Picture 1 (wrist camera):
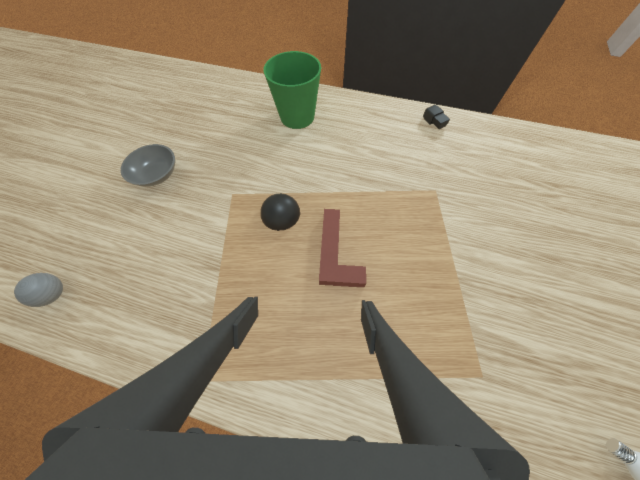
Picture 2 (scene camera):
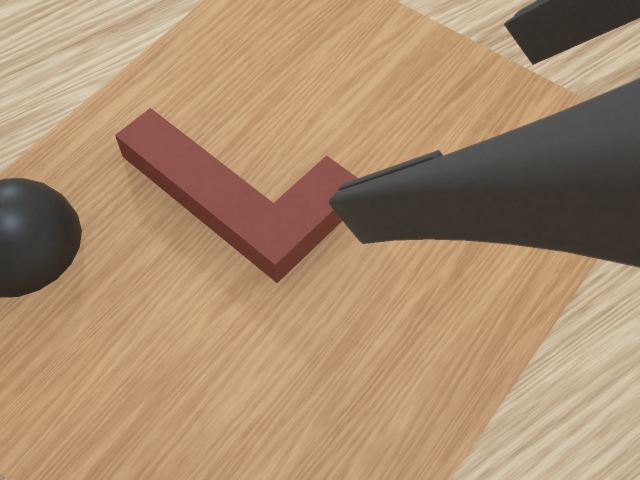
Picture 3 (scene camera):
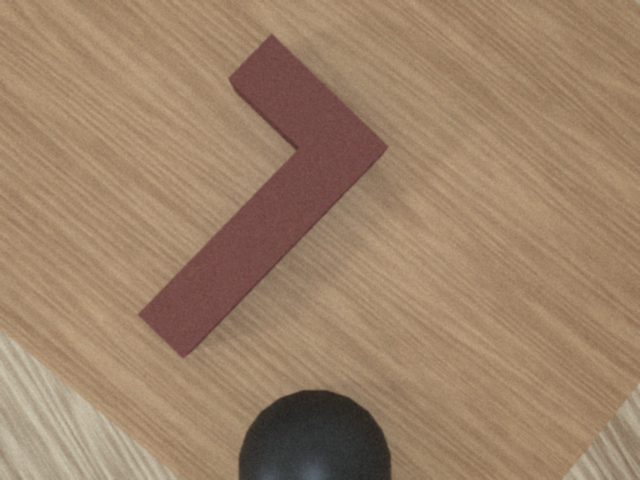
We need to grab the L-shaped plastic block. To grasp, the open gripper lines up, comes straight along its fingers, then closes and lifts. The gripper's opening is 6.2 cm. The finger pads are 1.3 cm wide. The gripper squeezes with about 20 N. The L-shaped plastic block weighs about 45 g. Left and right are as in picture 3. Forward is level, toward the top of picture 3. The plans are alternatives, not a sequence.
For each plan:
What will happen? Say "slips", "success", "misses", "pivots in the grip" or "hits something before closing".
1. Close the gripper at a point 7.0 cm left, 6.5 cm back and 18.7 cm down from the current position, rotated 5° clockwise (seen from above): hits something before closing
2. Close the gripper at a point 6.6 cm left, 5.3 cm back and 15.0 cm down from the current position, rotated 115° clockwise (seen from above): hits something before closing
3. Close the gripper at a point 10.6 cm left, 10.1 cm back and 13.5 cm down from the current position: misses
